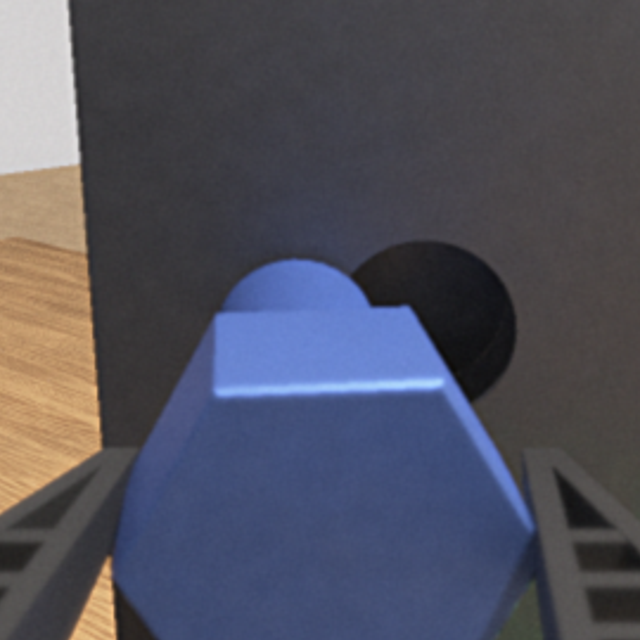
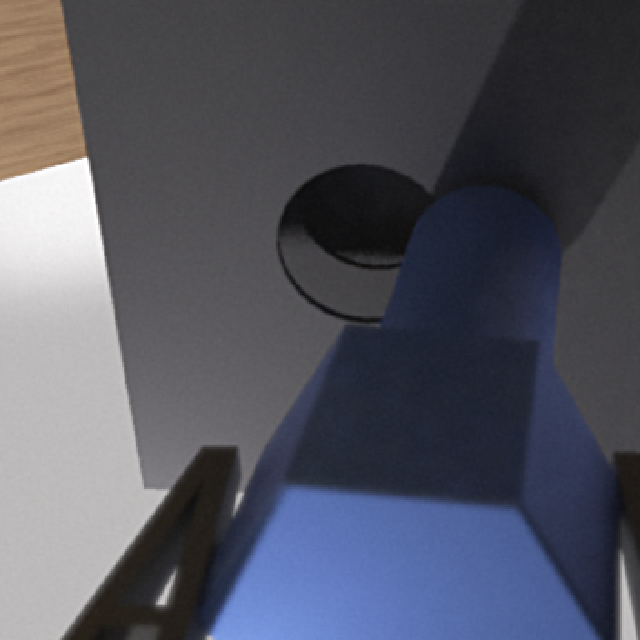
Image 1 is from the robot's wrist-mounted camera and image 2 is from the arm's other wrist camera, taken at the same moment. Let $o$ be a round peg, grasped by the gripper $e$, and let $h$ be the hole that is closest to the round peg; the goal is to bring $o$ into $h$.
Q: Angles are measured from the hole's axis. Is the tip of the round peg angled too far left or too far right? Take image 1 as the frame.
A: Too far left

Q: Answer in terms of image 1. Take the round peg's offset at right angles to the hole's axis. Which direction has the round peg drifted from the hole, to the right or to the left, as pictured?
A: It has drifted to the left.

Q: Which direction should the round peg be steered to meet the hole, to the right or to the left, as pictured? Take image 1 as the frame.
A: It should be steered to the right.

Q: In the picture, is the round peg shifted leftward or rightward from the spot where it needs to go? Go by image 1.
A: It's shifted leftward.

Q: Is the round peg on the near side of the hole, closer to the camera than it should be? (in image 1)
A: No

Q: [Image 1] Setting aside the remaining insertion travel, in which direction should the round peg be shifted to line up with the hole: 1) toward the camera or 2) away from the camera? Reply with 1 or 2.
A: 1

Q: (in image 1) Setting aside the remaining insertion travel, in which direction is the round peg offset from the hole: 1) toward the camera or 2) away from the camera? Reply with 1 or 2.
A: 2
